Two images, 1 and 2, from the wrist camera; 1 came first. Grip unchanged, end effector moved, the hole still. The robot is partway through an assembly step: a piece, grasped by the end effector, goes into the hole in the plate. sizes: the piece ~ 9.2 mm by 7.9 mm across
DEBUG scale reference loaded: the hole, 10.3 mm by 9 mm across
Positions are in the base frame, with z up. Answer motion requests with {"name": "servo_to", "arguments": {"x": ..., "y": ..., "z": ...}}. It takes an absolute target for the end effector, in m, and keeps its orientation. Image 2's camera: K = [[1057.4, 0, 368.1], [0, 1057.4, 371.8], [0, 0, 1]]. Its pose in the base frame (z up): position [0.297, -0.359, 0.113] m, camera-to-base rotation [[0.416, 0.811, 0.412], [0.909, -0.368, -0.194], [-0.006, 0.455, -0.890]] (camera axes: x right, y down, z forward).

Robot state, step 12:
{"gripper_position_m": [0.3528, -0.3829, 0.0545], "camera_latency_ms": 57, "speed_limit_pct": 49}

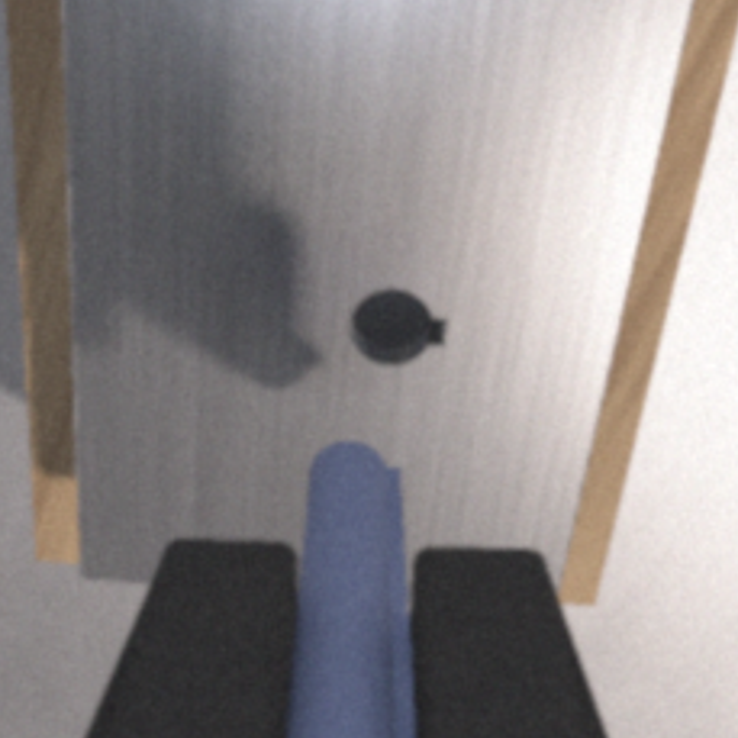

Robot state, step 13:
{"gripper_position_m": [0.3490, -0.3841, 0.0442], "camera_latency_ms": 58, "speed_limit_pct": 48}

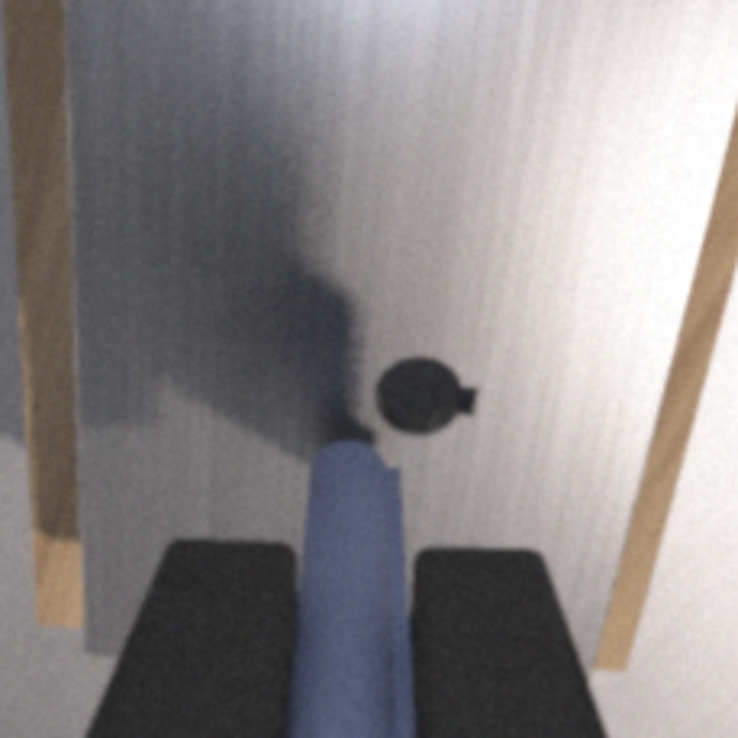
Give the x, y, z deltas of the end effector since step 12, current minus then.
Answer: [-0.0038, -0.0012, -0.0103]
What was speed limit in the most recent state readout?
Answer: 48%
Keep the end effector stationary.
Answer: {"name": "servo_to", "arguments": {"x": 0.3490, "y": -0.3841, "z": 0.0442}}
